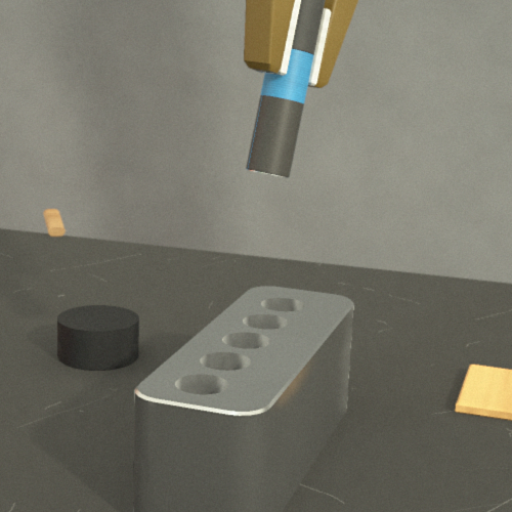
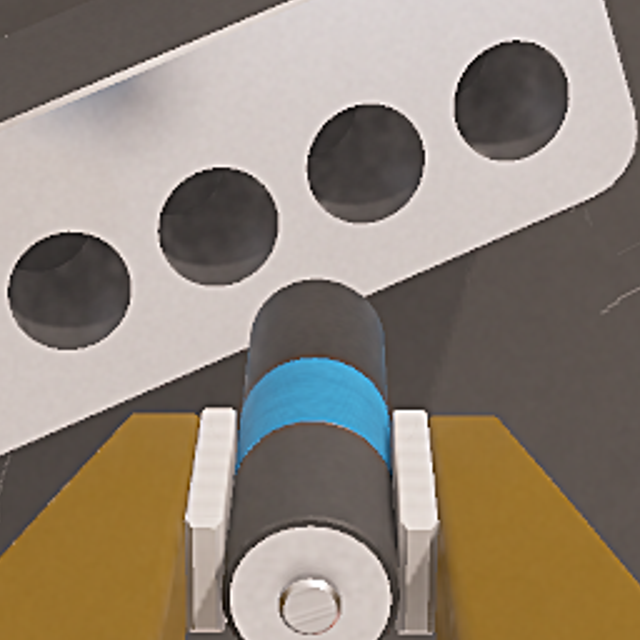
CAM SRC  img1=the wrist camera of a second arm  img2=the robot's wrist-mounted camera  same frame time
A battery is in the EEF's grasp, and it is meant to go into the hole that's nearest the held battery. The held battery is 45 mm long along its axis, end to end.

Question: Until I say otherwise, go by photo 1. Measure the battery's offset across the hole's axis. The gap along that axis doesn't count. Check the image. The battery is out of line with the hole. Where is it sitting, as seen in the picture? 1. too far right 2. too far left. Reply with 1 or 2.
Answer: 1
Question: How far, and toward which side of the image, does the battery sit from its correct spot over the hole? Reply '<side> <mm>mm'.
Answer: right 3.3mm
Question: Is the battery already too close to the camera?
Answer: Yes
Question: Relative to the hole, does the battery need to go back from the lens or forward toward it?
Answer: Back from the lens, 1.3 mm.
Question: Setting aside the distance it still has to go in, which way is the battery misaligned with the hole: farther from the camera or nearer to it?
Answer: Nearer
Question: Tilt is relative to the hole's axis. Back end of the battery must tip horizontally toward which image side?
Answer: Left
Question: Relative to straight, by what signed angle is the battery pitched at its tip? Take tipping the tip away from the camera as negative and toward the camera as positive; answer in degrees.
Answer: +12°
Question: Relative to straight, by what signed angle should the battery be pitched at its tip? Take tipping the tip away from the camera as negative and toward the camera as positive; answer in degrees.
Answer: -12°
